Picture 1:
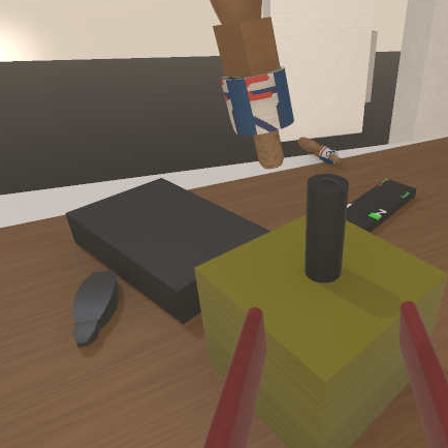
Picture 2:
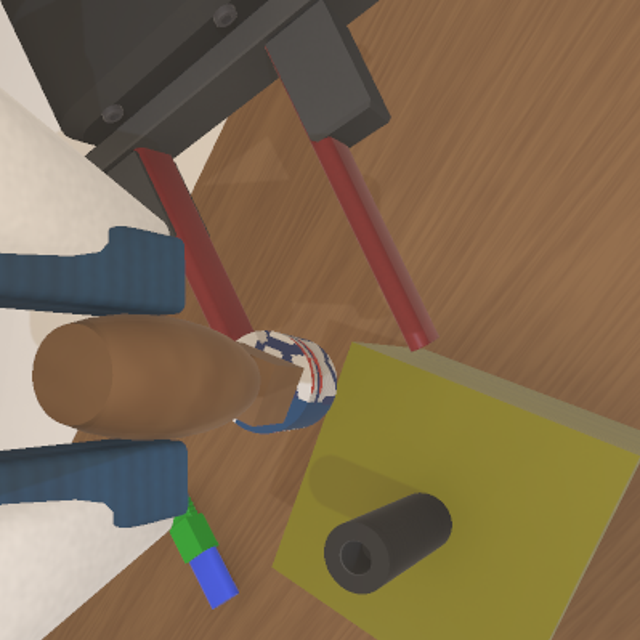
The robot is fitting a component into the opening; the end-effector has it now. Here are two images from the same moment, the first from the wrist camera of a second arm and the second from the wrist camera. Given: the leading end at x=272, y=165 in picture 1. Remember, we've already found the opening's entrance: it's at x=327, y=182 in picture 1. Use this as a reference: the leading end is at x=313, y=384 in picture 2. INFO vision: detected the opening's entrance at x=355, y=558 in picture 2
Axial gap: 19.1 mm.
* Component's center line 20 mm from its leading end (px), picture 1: x=253, y=77
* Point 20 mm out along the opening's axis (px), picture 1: x=331, y=123
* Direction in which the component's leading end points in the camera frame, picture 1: [0.14, 0.87, 0.47]
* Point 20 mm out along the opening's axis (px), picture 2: x=302, y=587
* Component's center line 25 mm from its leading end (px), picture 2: x=250, y=381
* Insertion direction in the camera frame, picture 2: [0.58, -0.02, 0.81]
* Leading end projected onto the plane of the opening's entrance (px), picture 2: x=363, y=383
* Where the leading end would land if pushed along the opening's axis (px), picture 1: x=274, y=232
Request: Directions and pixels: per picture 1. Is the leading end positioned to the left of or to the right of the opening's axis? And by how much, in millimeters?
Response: Left, 15.3 mm
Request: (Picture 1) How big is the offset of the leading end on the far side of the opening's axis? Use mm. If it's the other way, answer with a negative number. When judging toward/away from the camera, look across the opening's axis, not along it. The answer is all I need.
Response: -30.0
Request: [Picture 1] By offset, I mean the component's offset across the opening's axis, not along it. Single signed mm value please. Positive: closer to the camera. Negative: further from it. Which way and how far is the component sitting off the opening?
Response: 30.0
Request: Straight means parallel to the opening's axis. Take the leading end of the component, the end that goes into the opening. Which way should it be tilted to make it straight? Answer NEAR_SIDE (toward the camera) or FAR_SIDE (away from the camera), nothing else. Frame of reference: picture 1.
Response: FAR_SIDE
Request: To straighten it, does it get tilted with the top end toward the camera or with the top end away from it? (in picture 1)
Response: Top toward
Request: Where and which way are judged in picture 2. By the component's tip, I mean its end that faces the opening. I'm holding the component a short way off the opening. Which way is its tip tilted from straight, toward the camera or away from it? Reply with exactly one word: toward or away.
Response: away
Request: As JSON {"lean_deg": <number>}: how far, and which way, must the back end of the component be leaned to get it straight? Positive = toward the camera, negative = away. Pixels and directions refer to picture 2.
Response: {"lean_deg": -11}
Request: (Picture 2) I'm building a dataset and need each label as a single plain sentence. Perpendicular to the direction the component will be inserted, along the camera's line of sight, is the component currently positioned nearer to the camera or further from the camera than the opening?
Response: It is positioned nearer to the camera.
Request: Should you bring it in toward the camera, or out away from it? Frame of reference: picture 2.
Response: Out away from it
